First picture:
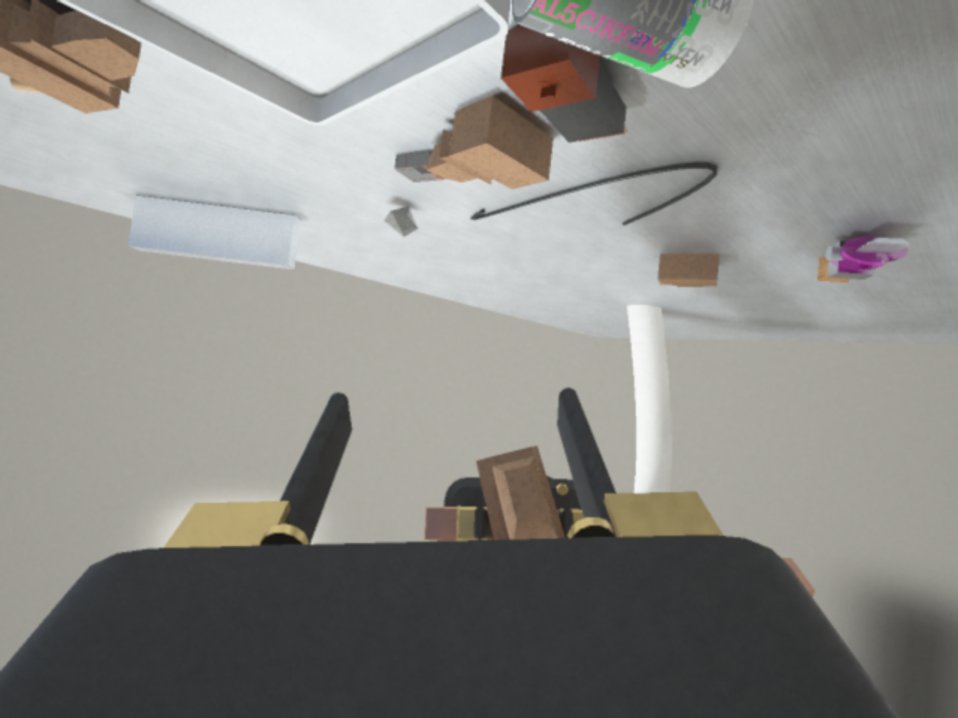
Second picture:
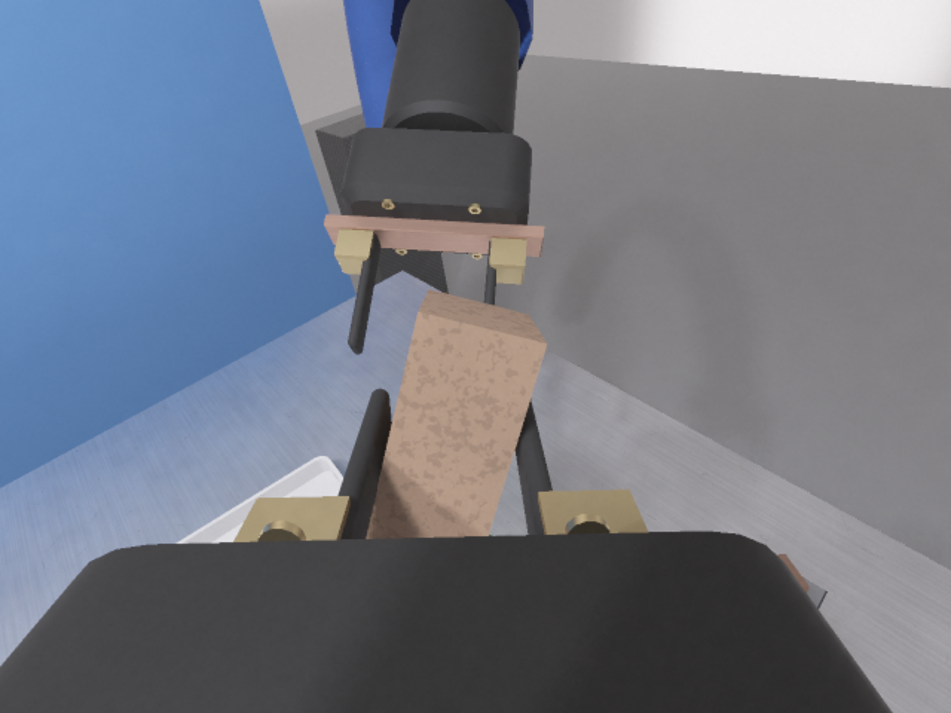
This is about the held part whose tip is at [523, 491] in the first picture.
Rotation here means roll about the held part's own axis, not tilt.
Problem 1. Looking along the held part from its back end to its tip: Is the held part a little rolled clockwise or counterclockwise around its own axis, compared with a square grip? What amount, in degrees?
clockwise, 15°
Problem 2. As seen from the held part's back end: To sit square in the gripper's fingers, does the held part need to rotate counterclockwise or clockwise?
counterclockwise
